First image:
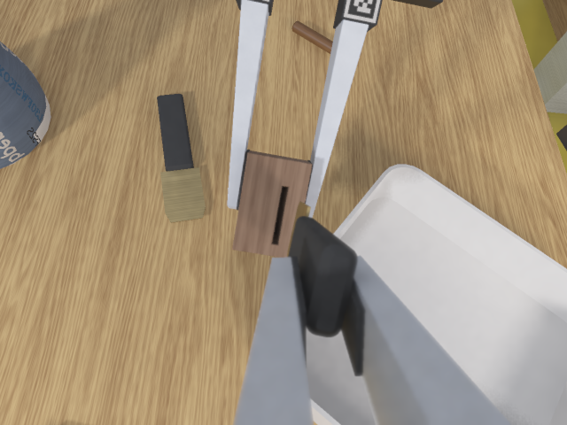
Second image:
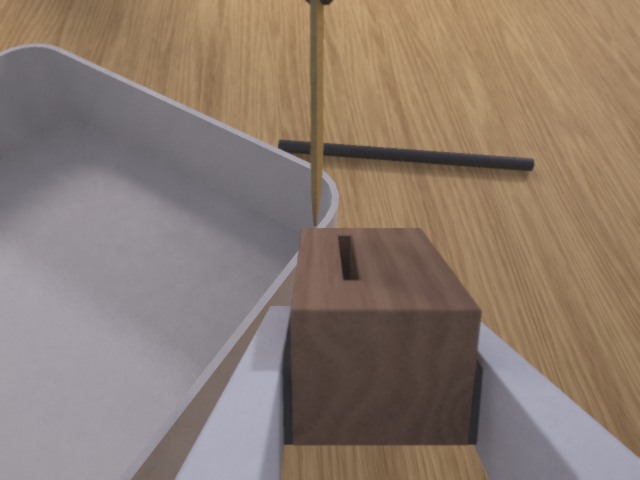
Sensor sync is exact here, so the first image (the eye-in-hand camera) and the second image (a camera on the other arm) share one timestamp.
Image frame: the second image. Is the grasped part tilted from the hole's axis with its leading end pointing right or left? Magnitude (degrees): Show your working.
Leading end at (317, 207)
30 mm back along its center line: (317, 64)
If it were straight, that would be at (317, 64)
The difference has a component of 0.7 px right
At about 4.97 px/mm, that's 0.7 / 4.97 = 0.1 mm
Its rear end leans asin(0.1 / 30) = 0° that way
Final answer: 0 deg
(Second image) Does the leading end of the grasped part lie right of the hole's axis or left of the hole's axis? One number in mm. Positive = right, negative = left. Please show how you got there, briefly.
Leading end at (317, 207), hole at (347, 254)
Gap along the axis ≈ 9.7 mm
Pushed straight in, it lands at (317, 249)
Its miss has a component of 29.5 px left
Scale that way ≈ 4.44 px/mm
Offset = 29.5 / 4.44 = 6.6 mm
Final answer: -6.6
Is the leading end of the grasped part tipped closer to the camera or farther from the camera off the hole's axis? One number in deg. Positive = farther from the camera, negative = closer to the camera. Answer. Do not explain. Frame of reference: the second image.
6
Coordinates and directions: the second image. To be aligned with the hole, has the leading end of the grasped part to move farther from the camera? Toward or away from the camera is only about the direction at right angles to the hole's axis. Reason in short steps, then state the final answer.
Leading end at (317, 207), hole at (347, 254)
Gap along the axis ≈ 9.7 mm
Pushed straight in, it lands at (317, 249)
Its miss has a component of 4.6 px farther from the camera
Scale that way ≈ 1.43 px/mm
Offset = 4.6 / 1.43 = 3.2 mm
Final answer: No
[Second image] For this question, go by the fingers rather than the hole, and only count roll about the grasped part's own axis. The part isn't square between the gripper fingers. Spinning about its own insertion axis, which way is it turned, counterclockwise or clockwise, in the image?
clockwise
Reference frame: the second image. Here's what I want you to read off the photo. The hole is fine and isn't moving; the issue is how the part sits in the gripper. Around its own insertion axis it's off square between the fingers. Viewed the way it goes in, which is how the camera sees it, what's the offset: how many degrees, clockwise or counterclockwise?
14 degrees clockwise
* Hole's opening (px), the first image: (280, 215)
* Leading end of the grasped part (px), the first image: (293, 229)
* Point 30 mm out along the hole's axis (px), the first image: (282, 229)
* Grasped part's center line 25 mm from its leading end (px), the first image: (297, 236)
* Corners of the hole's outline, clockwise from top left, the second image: (337, 234), (350, 234), (359, 279), (343, 279)
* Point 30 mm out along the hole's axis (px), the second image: (349, 114)
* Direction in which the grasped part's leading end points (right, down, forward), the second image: [0.00, 0.92, 0.39]
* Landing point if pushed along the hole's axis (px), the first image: (291, 224)
